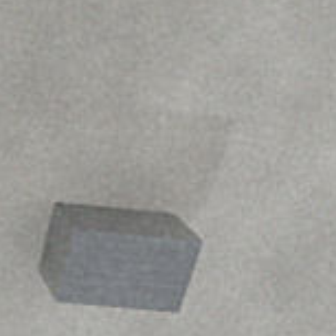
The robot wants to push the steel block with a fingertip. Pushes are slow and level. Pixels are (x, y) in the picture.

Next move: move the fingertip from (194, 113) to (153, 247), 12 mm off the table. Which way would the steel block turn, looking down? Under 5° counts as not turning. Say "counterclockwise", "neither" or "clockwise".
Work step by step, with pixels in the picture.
In the picture, it goes mostly down.
The center of mass is at (115, 256). Projected to the push's height, it's at (118, 259).
The push's line passes right of the center of mass.
Pushing down, right of the center of mass, turns it clockwise.
Answer: clockwise
